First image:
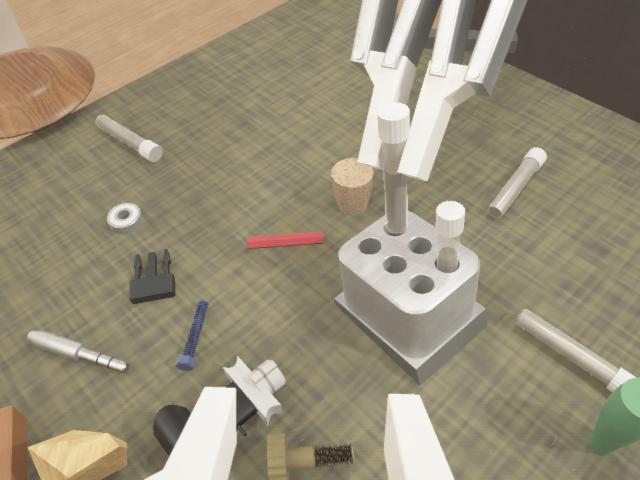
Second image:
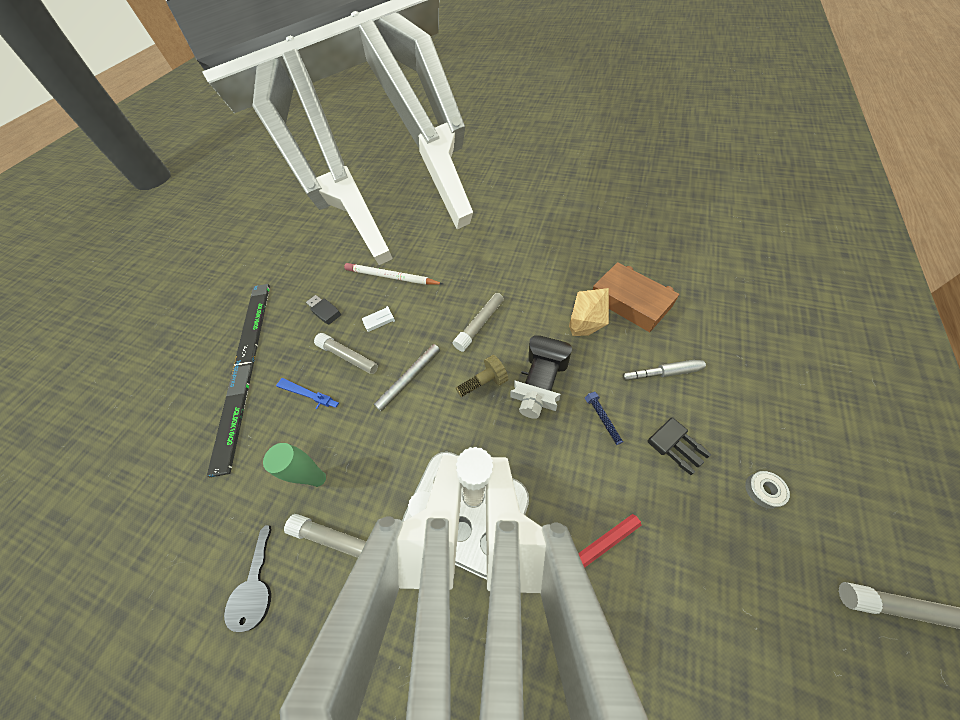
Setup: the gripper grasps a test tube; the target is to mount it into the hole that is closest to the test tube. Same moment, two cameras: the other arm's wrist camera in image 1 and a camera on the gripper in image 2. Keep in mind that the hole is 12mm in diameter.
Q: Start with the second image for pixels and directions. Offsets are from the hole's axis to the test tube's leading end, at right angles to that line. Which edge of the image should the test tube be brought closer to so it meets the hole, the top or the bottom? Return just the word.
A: top
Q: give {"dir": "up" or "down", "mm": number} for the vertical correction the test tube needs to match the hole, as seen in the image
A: {"dir": "up", "mm": 4}
